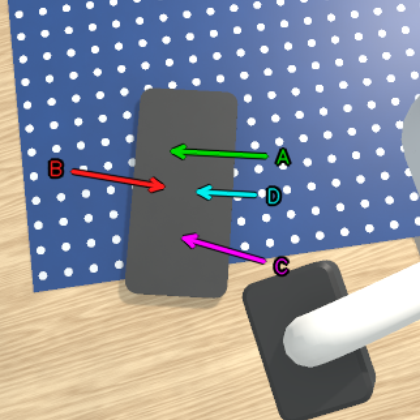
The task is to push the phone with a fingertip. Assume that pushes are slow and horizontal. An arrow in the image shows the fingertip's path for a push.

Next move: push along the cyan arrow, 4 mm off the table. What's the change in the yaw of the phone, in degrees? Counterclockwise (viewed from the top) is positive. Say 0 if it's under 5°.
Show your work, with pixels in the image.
The push goes from (255, 194) to (199, 191).
In the image, it goes mostly left.
The center of mass is at (183, 190).
The push's line passes through the center of mass.
Pushing left, through the center of mass, slides it with almost no turn.
Answer: 0
